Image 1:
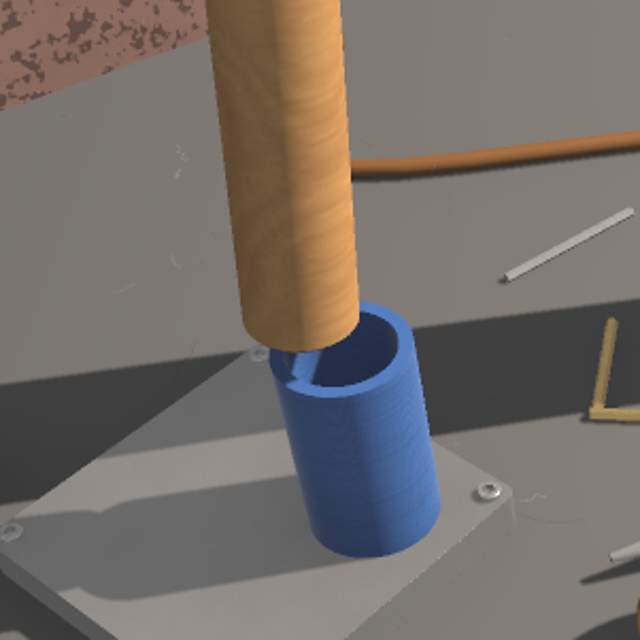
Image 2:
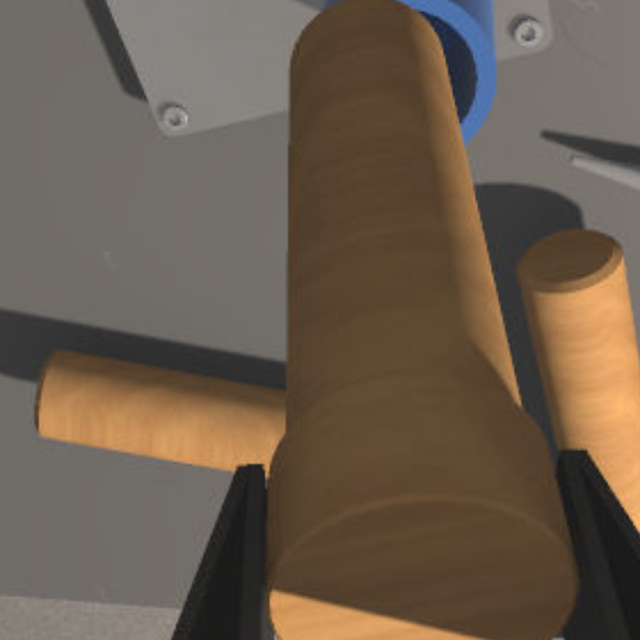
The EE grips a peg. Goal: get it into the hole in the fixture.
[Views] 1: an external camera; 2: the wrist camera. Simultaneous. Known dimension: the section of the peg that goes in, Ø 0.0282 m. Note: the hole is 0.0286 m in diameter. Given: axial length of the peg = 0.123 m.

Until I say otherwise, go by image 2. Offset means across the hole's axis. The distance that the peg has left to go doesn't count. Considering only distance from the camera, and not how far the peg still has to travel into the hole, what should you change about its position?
Move it farther from the camera
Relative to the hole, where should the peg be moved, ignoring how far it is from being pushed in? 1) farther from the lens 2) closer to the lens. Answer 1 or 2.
1
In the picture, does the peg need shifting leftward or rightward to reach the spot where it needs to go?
It needs shifting rightward.
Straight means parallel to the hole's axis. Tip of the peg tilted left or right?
Left
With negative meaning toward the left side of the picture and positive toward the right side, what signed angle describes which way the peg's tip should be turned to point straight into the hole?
+6°
